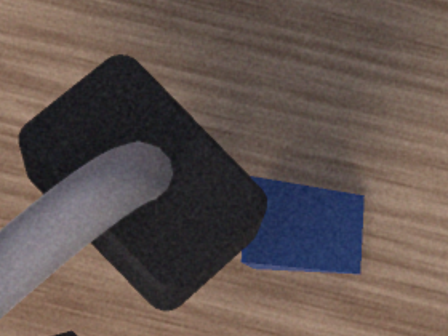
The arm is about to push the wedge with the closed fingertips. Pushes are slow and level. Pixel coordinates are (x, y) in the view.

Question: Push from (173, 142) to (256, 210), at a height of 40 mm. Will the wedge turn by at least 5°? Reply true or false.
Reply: false
